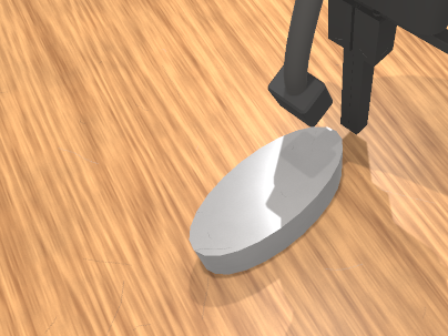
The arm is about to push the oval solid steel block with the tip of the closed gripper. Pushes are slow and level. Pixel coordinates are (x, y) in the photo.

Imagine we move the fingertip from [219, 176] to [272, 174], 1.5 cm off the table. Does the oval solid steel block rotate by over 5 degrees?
Yes.
